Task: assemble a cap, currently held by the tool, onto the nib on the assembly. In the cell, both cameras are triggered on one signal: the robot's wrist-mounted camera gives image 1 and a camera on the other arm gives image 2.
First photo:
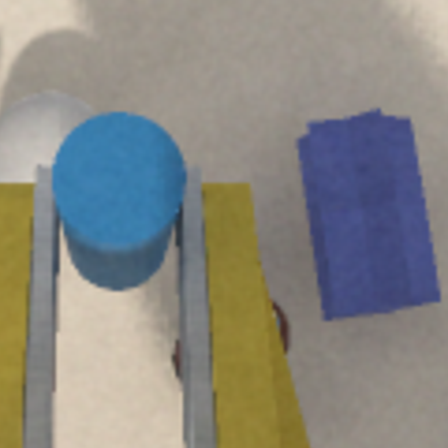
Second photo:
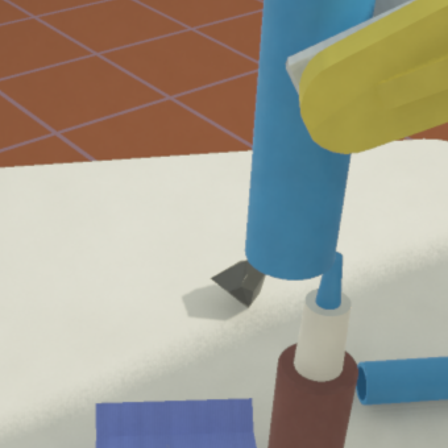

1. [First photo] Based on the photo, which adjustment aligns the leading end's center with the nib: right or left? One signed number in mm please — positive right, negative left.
+18.6
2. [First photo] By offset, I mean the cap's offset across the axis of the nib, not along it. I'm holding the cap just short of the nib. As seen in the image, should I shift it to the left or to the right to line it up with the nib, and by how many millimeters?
To the right, 18.6 mm
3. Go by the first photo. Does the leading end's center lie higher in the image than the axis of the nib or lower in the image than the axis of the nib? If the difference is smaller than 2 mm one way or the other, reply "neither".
higher
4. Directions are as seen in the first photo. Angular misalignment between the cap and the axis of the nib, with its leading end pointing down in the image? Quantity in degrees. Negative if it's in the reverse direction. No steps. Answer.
0.0
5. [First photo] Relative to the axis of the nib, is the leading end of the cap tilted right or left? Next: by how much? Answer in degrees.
0.0 degrees
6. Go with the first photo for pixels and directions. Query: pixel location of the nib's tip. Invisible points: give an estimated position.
(260, 323)
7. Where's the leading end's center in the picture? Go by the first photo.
(117, 241)
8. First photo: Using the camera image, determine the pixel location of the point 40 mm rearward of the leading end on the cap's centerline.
(118, 179)
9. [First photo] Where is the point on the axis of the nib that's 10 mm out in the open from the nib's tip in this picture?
(269, 317)
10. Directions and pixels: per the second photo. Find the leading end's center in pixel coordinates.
(289, 254)
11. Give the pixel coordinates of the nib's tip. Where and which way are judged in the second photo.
(335, 255)
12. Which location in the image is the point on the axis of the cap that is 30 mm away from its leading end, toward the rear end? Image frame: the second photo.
(315, 36)
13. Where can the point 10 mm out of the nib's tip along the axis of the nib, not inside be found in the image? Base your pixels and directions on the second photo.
(343, 201)
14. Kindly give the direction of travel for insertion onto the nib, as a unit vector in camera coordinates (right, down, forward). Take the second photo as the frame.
[-0.04, 0.78, 0.62]
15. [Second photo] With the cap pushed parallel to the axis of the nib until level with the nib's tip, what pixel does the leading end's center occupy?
(281, 327)
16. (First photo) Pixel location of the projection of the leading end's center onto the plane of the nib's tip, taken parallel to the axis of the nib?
(116, 255)
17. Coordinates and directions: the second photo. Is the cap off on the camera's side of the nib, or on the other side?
the camera's side
